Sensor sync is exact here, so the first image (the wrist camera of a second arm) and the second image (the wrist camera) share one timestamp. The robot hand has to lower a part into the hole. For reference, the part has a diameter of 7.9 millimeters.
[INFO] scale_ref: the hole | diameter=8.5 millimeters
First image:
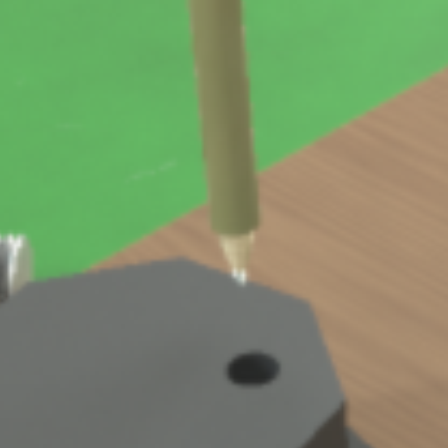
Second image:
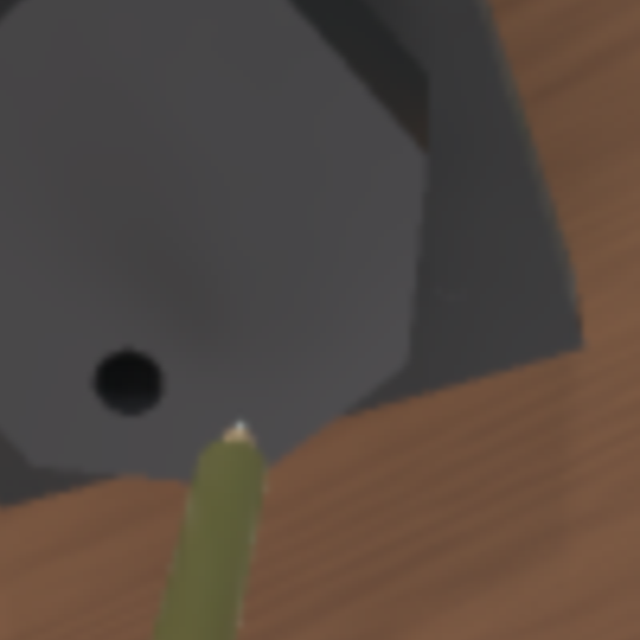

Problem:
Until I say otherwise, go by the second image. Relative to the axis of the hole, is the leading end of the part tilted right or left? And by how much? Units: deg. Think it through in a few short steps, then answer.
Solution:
Leading end at (241, 426)
30 mm back along its center line: (215, 542)
If it were straight, that would be at (217, 546)
The difference has a component of 2.0 px left
At about 9.58 px/mm, that's 2.0 / 9.58 = 0.2 mm
Its back end leans asin(0.2 / 30) = 0° that way
Answer: 0°
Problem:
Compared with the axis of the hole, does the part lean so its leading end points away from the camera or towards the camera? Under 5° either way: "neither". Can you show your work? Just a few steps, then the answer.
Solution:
If it were straight, the part would be seen about 25° from end-on
It's seen about 24° from end-on
Its back end leans 25 - 24 = 1° towards the camera, so its leading end points away from the camera
Answer: neither
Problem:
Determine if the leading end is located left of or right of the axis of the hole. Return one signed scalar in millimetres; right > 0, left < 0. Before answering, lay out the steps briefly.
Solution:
Leading end at (241, 426), hole at (128, 382)
Gap along the axis ≈ 6.4 mm
Pushed straight in, it lands at (246, 404)
Its miss has a component of 119.0 px right
Scale that way ≈ 8.42 px/mm
Offset = 119.0 / 8.42 = 14.1 mm
Answer: 14.1
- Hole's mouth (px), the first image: (252, 369)
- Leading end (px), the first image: (241, 283)
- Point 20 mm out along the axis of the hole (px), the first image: (245, 267)
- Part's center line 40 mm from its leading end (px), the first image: (221, 71)
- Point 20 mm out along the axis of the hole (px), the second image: (105, 454)
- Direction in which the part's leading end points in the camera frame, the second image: [0.23, -0.28, 0.93]
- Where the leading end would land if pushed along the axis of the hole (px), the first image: (243, 314)
